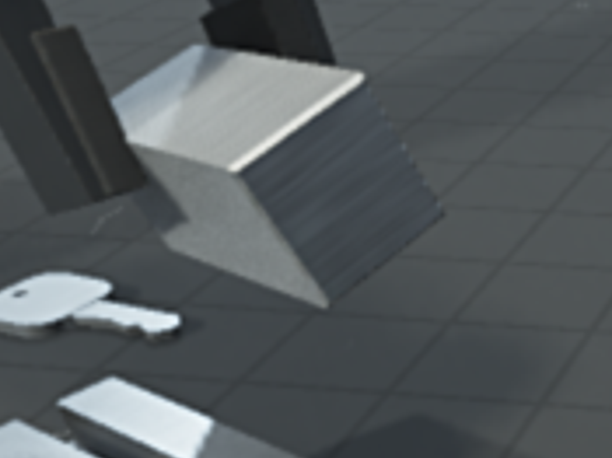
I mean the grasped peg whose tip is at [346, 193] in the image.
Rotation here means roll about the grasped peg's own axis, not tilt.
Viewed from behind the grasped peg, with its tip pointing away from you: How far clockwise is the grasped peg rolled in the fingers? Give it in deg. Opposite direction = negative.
18
